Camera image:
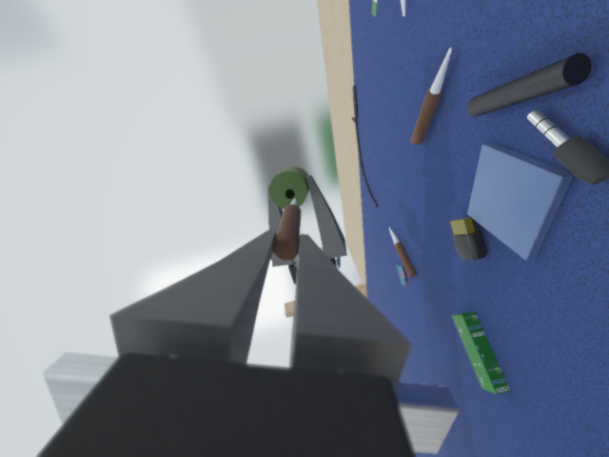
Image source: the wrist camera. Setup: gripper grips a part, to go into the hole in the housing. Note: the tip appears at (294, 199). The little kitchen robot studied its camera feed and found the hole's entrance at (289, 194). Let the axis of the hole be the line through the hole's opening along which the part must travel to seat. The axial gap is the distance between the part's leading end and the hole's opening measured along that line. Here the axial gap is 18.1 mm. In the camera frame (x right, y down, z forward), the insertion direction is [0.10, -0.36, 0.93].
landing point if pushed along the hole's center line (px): (297, 194)
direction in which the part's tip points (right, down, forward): [0.01, -0.37, 0.93]

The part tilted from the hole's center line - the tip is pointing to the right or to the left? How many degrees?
left, 5 deg

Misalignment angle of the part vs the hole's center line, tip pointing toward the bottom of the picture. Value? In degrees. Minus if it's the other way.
-1

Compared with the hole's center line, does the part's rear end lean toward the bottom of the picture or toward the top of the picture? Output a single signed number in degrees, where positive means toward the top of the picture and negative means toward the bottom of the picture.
-1

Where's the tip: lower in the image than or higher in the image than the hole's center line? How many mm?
lower, 0.5 mm

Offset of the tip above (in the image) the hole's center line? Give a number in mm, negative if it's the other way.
-0.5
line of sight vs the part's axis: 15 deg
